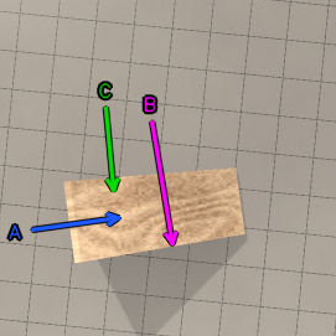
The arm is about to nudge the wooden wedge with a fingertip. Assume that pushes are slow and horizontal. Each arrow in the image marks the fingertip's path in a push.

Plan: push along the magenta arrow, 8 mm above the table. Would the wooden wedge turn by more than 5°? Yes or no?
Yes
